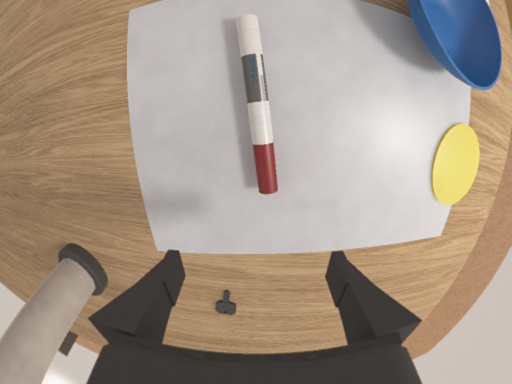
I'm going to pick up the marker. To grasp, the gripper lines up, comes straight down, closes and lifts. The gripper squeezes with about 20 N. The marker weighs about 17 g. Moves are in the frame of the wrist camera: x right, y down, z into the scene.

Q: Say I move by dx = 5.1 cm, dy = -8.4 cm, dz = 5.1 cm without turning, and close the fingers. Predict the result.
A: A finger hits the marker on the way in.

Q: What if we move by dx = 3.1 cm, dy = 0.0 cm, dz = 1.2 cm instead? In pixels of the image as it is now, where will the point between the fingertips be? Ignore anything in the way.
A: (306, 259)

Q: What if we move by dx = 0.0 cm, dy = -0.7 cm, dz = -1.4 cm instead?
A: (255, 263)

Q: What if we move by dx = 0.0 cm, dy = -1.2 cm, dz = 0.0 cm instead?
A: (255, 245)

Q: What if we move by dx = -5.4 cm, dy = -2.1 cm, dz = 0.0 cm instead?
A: (158, 226)
